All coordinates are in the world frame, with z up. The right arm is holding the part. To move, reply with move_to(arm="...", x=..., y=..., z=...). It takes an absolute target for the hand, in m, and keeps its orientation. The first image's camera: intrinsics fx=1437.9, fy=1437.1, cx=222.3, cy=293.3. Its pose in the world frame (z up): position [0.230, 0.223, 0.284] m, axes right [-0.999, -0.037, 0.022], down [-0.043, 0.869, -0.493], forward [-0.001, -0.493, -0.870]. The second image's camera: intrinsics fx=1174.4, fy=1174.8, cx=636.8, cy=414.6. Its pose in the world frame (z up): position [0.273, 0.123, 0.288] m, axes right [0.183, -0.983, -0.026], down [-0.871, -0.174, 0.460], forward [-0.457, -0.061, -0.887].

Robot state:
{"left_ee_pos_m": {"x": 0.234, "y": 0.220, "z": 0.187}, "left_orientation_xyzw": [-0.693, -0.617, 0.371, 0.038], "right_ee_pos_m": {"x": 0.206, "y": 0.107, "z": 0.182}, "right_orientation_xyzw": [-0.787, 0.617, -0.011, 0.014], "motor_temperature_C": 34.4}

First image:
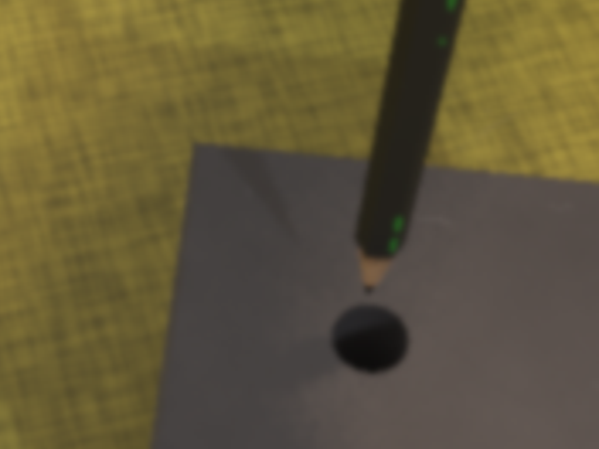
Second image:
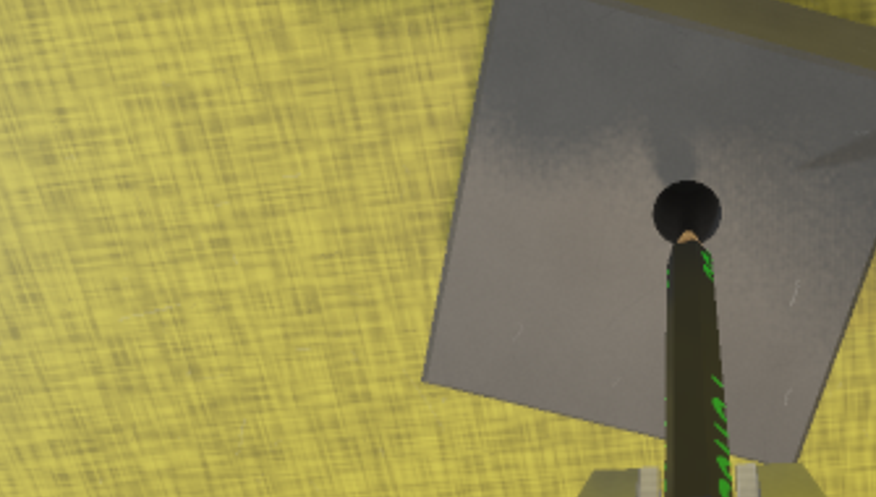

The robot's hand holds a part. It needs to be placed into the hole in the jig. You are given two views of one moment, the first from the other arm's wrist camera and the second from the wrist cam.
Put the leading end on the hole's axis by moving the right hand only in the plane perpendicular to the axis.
move_to(arm="right", x=0.204, y=0.106, z=0.182)

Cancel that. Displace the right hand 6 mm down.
move_to(arm="right", x=0.206, y=0.107, z=0.176)

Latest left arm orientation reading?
[-0.693, -0.617, 0.371, 0.038]
